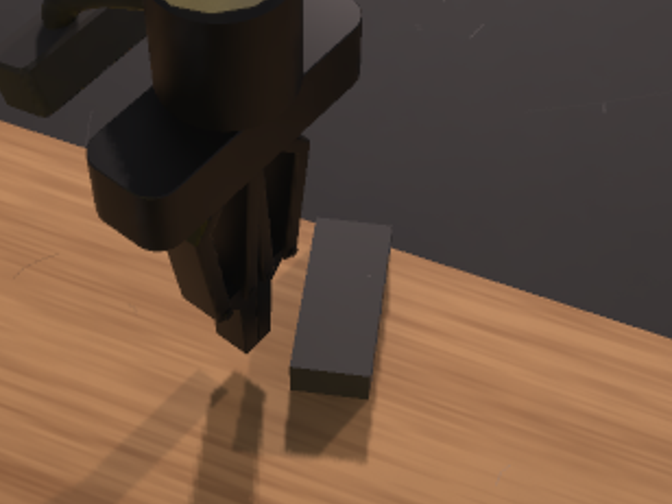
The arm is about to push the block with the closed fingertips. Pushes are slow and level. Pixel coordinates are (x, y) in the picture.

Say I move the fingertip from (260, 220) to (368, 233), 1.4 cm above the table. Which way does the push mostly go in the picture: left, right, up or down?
right

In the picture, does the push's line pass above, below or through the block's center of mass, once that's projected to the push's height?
Above it

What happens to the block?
It slides, and turns clockwise by about 35° (seen from above).
